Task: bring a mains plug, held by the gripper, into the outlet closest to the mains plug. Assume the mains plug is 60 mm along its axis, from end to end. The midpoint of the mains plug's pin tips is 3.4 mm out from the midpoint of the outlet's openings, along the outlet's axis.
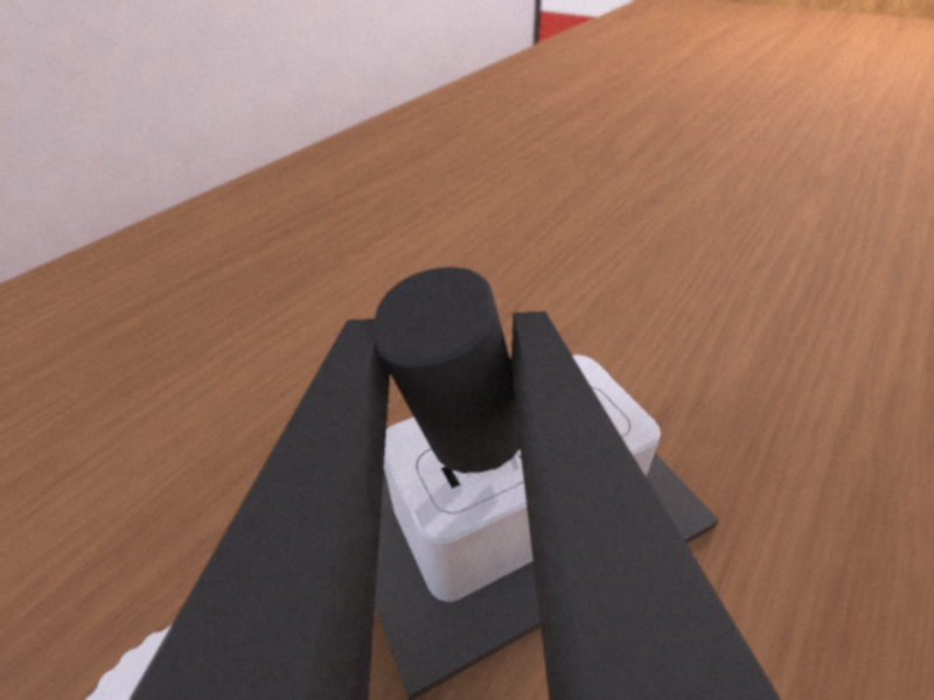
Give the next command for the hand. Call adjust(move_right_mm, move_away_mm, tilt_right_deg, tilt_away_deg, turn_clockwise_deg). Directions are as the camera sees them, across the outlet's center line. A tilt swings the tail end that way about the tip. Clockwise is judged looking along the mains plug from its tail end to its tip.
adjust(-5.9, 1.2, 12, 6, -25)

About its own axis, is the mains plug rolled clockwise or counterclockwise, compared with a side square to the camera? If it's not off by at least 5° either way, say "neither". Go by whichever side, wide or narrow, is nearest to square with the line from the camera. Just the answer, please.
Clockwise

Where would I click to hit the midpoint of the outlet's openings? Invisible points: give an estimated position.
(471, 467)

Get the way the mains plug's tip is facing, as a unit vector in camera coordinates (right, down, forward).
[0.23, 0.64, 0.73]

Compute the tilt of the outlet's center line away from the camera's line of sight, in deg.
35°

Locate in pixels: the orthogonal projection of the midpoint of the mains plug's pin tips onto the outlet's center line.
(470, 460)

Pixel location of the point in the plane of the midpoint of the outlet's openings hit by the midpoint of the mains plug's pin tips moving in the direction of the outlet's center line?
(492, 470)
